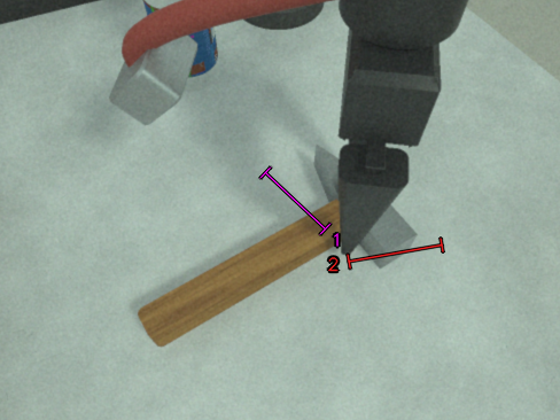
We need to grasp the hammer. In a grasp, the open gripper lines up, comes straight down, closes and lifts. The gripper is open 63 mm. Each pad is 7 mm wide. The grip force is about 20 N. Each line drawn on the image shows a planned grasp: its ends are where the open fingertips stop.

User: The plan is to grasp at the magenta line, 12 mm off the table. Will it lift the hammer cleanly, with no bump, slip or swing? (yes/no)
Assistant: no
